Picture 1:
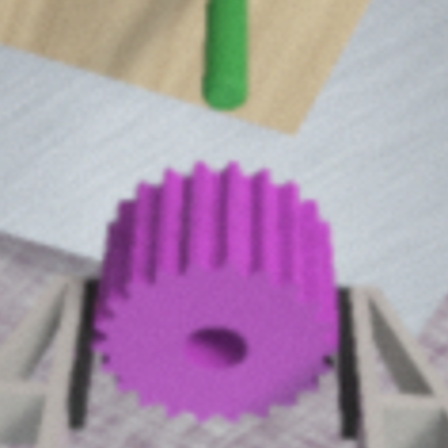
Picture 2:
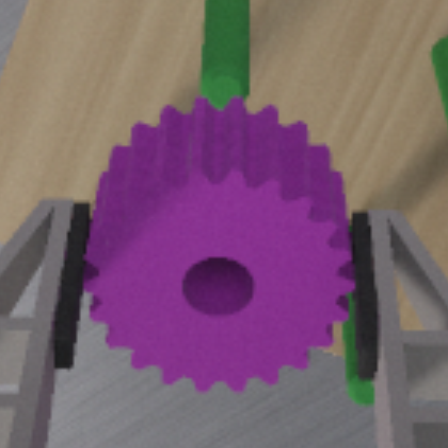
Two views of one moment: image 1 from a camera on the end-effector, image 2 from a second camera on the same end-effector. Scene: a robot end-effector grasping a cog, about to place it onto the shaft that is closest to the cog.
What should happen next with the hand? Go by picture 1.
It's lined up and straight, so slide it straight on.
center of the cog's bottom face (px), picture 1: (219, 247)
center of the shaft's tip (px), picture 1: (224, 98)
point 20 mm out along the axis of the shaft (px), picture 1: (221, 205)
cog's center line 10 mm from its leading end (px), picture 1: (216, 312)
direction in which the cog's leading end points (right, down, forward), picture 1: [0.04, -0.69, 0.72]
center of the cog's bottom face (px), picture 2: (221, 206)
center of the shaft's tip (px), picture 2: (224, 91)
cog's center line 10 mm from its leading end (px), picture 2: (219, 258)
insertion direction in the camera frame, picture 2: [0.04, -0.48, 0.88]
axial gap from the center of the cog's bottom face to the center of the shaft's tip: 26.9 mm
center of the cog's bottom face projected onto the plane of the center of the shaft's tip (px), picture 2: (225, 91)
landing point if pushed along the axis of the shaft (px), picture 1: (224, 98)
